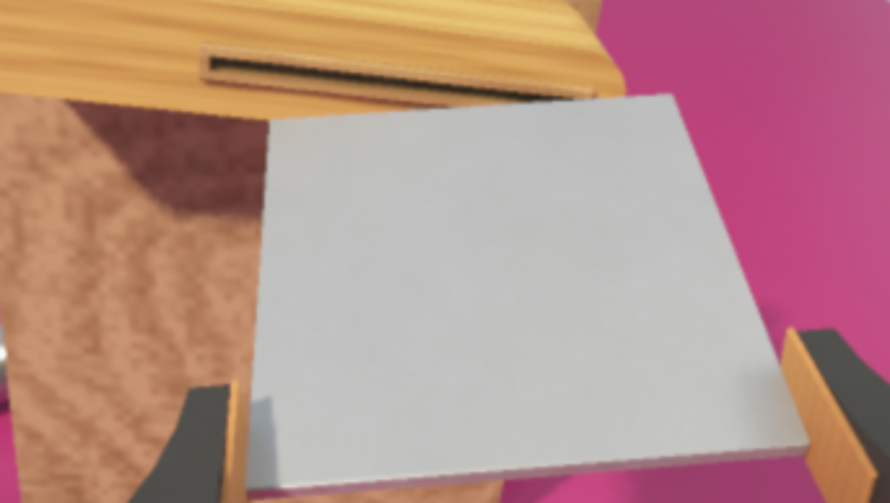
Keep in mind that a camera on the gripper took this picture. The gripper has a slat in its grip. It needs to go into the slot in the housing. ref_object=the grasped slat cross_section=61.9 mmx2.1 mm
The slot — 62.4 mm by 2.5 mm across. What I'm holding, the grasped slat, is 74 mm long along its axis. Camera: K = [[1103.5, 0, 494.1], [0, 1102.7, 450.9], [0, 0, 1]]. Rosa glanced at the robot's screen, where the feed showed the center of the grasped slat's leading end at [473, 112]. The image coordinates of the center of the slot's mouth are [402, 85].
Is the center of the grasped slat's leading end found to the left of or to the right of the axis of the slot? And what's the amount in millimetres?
right, 10 mm

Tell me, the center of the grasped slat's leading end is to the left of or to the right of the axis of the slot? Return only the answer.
right

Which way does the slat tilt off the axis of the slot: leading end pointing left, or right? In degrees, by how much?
right, 5°

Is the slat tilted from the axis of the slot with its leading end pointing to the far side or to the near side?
near side

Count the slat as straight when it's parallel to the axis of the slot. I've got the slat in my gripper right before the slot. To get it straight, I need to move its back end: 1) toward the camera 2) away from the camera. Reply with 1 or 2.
1

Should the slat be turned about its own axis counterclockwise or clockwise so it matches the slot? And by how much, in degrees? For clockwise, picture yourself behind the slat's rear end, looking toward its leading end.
clockwise, 11°

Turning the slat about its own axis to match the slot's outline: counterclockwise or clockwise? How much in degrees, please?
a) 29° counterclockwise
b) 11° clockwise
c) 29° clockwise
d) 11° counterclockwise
b

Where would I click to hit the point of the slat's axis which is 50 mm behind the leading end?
[507, 326]

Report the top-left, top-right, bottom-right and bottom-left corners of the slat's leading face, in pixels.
[274, 118], [667, 93], [666, 106], [276, 130]

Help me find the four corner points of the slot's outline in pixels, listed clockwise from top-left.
[209, 55], [583, 98], [580, 113], [209, 71]

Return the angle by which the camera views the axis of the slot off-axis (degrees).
19°

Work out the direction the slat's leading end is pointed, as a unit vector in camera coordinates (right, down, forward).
[-0.10, -0.74, 0.67]

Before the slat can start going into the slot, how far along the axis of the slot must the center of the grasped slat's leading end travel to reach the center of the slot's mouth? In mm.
17 mm

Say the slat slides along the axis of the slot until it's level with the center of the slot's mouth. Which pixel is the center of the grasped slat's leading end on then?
[461, 77]

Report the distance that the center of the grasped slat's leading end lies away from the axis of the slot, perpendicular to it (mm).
10 mm

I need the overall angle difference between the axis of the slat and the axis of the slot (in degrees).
11°
